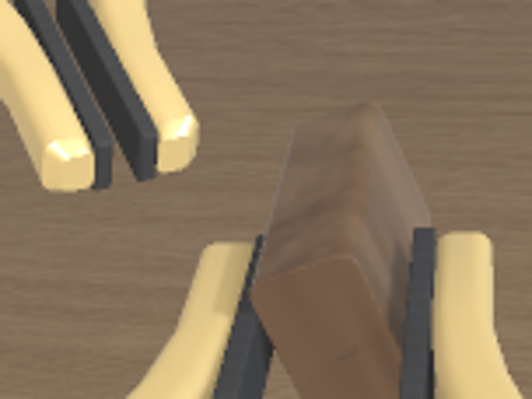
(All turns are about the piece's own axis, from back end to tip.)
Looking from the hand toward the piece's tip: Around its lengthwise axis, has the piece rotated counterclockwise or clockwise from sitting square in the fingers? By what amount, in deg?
counterclockwise, 19°
